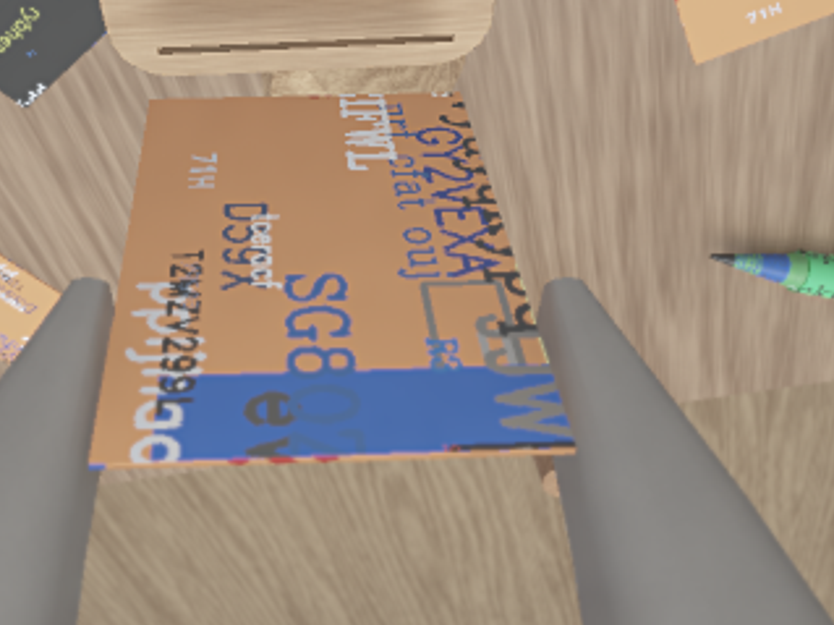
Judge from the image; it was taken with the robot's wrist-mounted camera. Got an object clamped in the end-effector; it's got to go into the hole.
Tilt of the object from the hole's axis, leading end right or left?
left
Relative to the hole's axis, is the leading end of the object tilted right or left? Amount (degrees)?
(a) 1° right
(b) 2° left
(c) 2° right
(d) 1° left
b
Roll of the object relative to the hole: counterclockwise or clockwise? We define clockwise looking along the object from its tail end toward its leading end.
clockwise
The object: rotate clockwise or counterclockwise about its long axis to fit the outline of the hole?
counterclockwise
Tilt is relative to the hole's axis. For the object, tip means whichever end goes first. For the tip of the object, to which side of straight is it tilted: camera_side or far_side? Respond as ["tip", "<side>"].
["tip", "far_side"]
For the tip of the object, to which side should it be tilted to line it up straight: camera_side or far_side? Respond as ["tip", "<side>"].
["tip", "camera_side"]
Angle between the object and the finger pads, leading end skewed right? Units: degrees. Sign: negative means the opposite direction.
-2
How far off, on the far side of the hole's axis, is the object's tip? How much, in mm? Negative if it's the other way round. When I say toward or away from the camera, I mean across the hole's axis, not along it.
0.0
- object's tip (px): [305, 97]
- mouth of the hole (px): [305, 44]
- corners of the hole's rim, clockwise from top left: [161, 47], [449, 34], [449, 41], [162, 54]
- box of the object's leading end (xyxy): [157, 91, 451, 103]
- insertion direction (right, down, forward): [0.00, -0.73, 0.69]
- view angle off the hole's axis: 35°
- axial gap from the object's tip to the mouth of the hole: 15.6 mm
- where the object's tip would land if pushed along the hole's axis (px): [305, 44]
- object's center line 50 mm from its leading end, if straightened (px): [304, 315]
